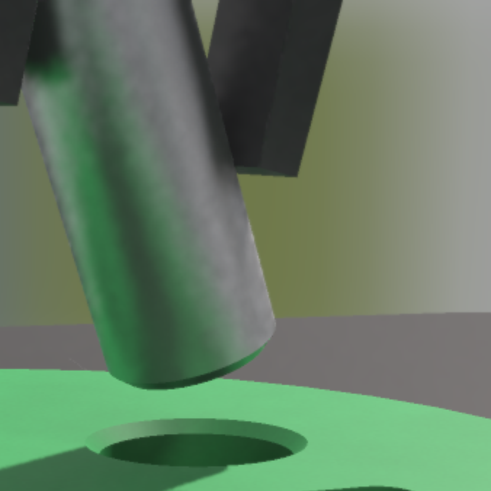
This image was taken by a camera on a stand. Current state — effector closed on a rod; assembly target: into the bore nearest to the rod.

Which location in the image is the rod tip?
(194, 357)
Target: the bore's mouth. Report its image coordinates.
(196, 441)
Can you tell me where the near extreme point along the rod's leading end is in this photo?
(198, 384)
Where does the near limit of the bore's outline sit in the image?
(196, 463)
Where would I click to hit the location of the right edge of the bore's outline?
(293, 441)
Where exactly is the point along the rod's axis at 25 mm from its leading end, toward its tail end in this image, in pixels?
(148, 194)
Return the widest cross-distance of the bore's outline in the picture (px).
195 px
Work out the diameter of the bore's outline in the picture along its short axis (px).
42 px
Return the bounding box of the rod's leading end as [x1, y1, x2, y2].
[124, 326, 265, 390]
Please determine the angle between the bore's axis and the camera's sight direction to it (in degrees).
77.5°
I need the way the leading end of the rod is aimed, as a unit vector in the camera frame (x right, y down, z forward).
[0.24, 0.87, 0.44]
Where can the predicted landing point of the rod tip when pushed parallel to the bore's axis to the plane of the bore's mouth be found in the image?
(194, 443)
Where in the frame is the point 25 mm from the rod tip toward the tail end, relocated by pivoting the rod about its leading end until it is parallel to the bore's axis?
(195, 182)
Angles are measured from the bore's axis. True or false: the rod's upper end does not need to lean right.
false
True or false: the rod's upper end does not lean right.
true
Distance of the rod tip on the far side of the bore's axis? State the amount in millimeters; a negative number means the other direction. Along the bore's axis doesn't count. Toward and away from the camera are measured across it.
-1.4
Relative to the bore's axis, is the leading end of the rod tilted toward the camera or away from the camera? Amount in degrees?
away, 11.4°
